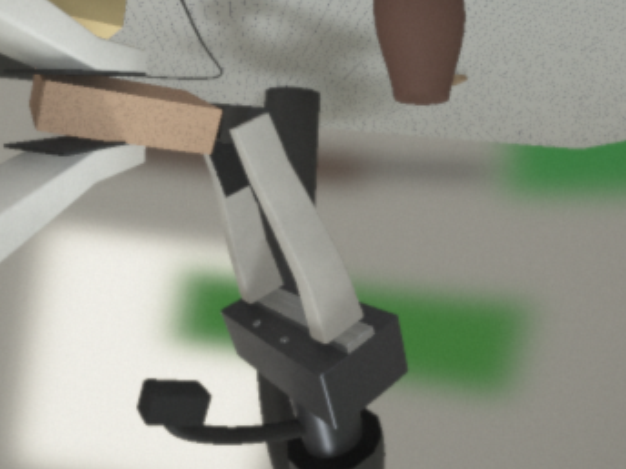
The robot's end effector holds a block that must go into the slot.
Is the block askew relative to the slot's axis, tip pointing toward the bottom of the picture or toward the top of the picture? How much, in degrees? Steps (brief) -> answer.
Tip at [199, 120]
50 mm back along its center line: [58, 97]
If it were straight, that would be at [57, 110]
The difference has a component of 12.3 px toward the top of the picture
At about 3.12 px/mm, that's 12.3 / 3.12 = 3.9 mm
Its rear end leans asin(3.9 / 50) = 4° that way, so its tip points toward the bottom of the picture
Answer: down, 4 degrees
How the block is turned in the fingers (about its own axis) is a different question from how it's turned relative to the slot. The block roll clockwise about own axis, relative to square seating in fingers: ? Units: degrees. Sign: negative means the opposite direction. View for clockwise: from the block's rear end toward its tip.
11
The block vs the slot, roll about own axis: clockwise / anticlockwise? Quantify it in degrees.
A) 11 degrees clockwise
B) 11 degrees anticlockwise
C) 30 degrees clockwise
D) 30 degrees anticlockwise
A
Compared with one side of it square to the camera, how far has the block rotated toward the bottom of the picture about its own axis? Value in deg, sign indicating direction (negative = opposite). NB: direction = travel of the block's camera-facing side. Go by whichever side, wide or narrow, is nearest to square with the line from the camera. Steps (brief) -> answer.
Across its tip, its midline runs from [194, 138] to [203, 101]
Square to the camera, that would run from [196, 139] to [202, 100]
So it's rolled about 11° toward the bottom of the picture
Answer: 11
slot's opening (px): [207, 120]
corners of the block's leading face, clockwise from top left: [188, 92], [222, 111], [211, 152], [179, 127]
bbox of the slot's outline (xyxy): [194, 104, 223, 138]
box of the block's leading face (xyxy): [179, 92, 222, 152]
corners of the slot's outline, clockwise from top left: [196, 104], [223, 107], [220, 138], [194, 132]
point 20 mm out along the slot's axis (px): [175, 118]
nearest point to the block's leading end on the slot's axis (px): [127, 115]
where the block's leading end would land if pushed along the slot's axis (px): [304, 126]
